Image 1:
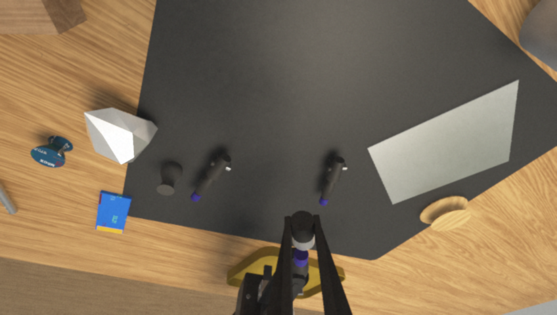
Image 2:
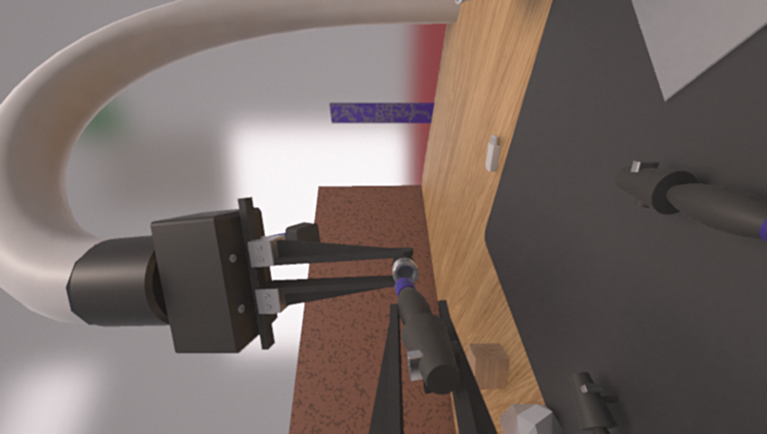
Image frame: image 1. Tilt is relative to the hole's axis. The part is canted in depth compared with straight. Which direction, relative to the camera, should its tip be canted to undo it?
Away from the camera
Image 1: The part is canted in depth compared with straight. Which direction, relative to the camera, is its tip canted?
Toward the camera
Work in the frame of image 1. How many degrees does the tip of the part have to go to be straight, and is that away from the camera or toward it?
6°, away from the camera
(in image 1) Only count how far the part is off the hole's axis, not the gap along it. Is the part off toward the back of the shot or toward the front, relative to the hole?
Toward the front
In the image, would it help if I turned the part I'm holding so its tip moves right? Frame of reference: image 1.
No
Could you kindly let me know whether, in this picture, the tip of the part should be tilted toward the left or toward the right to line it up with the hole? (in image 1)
The tip should be tilted toward the left.
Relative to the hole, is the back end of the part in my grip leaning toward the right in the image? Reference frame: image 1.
No
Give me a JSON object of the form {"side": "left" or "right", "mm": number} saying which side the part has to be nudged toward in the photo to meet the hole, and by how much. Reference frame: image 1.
{"side": "right", "mm": 2}
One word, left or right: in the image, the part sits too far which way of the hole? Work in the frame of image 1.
left
